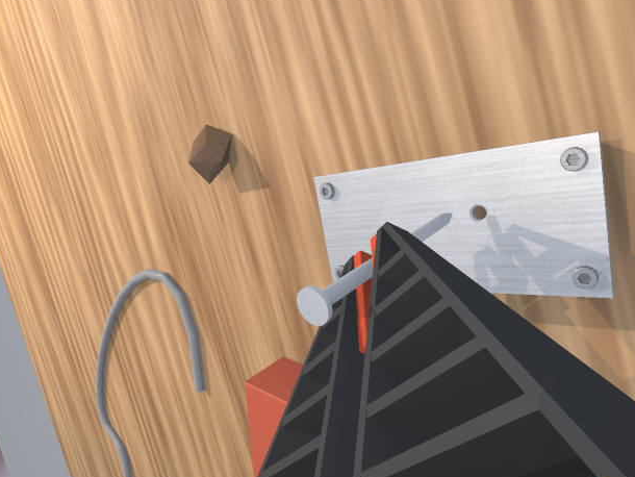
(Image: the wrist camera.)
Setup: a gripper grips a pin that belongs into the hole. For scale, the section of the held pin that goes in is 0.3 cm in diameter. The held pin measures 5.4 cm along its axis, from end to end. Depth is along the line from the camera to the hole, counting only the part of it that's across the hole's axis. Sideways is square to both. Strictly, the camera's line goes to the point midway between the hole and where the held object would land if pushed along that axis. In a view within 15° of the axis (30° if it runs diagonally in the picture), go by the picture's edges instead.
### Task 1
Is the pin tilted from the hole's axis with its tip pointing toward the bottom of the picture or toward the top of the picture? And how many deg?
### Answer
Up, 3°
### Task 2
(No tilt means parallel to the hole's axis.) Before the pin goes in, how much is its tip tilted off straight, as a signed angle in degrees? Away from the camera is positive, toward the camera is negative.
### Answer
-3°
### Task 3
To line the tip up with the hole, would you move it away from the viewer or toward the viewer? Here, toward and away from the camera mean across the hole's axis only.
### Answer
Away
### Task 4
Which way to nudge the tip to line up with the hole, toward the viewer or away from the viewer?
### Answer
Away
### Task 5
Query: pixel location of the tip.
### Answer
(451, 214)
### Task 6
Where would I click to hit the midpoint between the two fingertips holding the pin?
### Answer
(375, 248)
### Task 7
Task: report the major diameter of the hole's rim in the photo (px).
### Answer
15 px
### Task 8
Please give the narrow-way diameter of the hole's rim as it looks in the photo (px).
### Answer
14 px
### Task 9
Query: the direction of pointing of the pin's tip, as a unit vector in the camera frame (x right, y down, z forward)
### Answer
[0.62, -0.30, 0.73]
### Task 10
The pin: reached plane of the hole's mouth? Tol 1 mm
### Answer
No
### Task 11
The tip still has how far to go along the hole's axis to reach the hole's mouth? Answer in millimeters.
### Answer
20.2 mm
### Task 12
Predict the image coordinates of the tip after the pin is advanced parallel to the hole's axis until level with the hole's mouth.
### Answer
(479, 199)
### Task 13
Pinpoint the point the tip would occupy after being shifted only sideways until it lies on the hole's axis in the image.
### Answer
(450, 229)
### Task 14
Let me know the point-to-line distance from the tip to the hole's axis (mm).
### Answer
4.0 mm
